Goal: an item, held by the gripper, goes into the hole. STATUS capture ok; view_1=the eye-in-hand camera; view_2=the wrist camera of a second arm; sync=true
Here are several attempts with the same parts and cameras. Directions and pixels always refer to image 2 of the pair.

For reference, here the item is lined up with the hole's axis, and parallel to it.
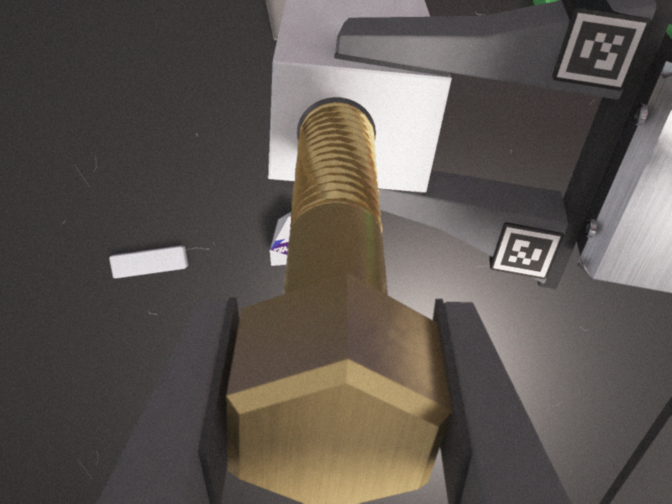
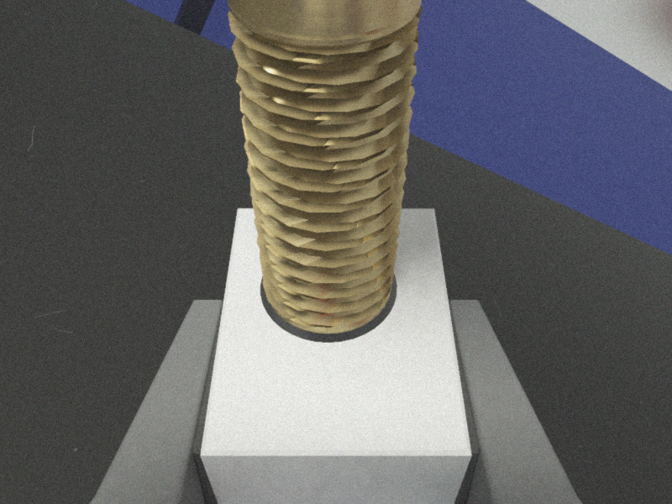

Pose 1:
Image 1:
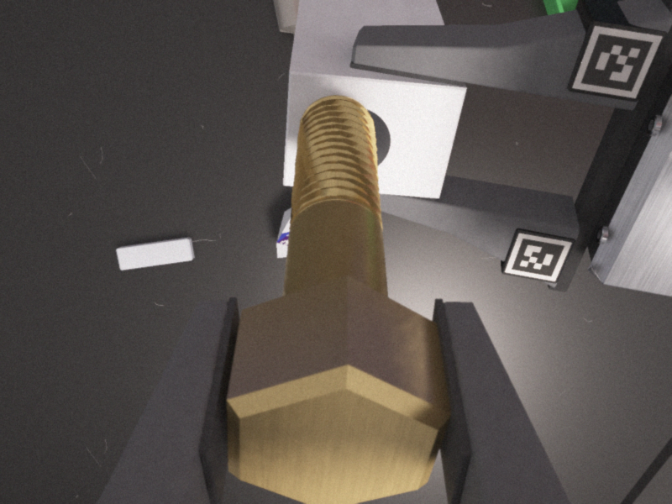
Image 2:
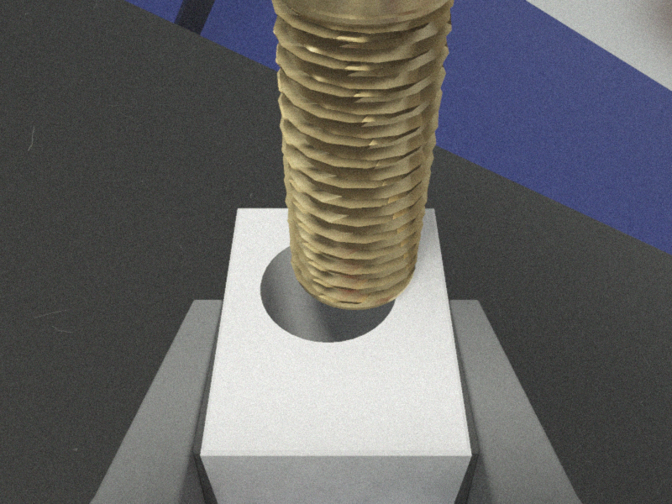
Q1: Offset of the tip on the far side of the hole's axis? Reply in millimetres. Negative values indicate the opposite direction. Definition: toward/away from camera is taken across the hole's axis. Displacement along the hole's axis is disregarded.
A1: 4.5
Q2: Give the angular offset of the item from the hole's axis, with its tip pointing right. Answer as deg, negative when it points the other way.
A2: 0
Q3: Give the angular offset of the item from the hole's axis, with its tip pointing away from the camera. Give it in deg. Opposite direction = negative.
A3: 0
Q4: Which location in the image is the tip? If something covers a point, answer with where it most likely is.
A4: (353, 263)
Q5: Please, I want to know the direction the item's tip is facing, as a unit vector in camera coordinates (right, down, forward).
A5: [0.00, 0.67, 0.74]

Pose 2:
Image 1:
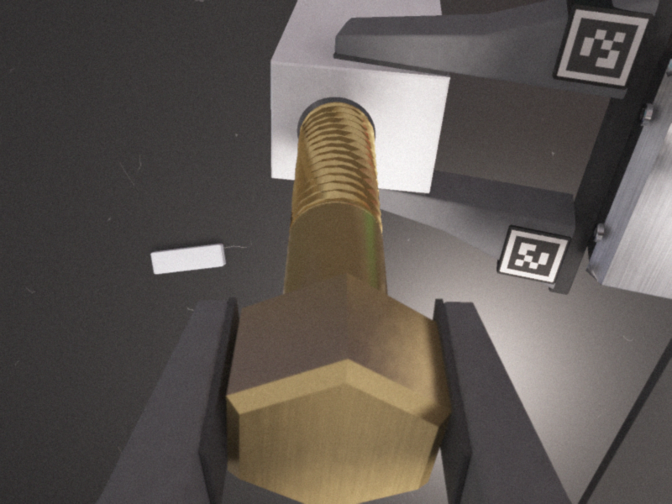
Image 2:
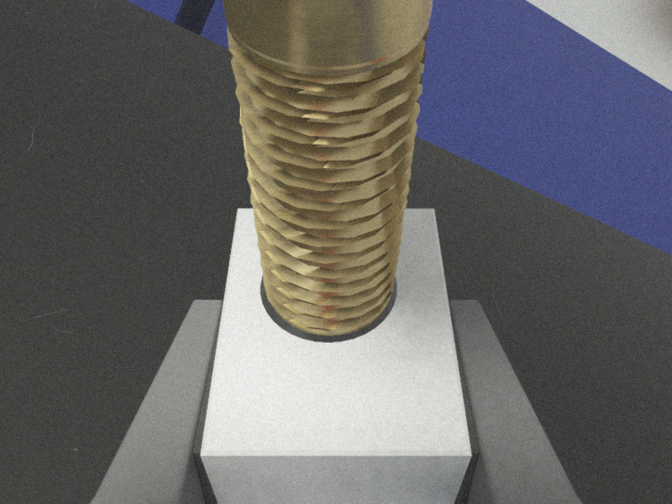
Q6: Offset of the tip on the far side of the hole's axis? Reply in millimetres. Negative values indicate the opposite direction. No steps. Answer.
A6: -0.1
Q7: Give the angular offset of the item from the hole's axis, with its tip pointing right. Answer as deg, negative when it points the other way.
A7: 0
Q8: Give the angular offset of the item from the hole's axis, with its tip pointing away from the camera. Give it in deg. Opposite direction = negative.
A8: 5
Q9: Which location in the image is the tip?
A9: (329, 282)
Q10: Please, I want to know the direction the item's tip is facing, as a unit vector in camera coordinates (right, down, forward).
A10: [0.00, 0.61, 0.80]

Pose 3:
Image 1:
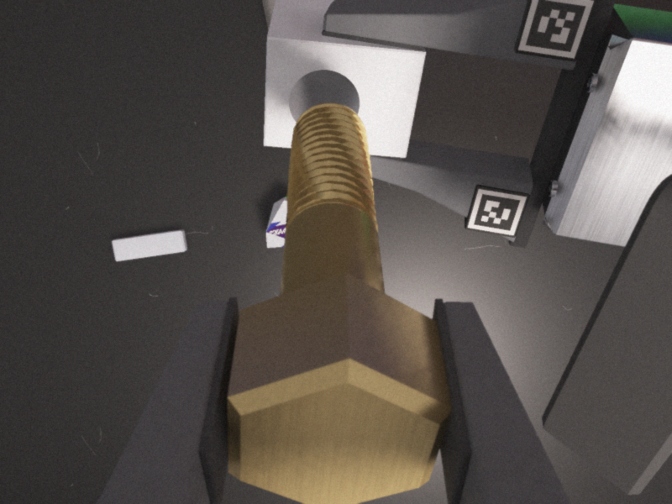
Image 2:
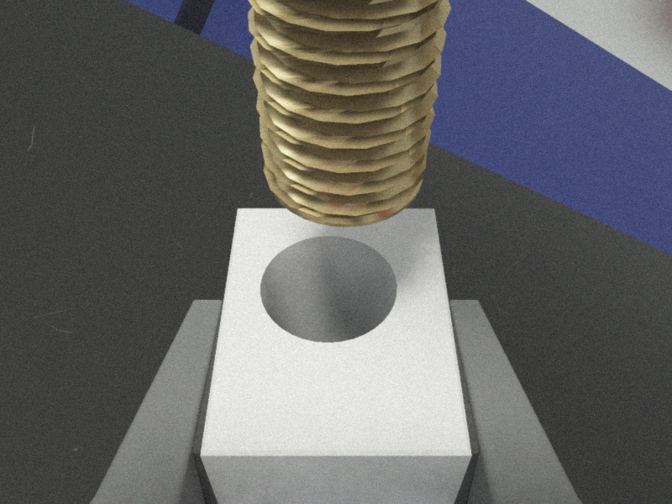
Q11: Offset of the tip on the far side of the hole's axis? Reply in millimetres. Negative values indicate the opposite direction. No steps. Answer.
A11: -1.4
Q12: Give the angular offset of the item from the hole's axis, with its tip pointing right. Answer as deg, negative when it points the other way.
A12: 0
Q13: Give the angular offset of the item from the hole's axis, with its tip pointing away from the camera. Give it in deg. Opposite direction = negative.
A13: 1
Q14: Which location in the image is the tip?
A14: (344, 174)
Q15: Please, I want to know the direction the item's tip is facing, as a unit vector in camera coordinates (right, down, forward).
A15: [0.00, 0.66, 0.75]
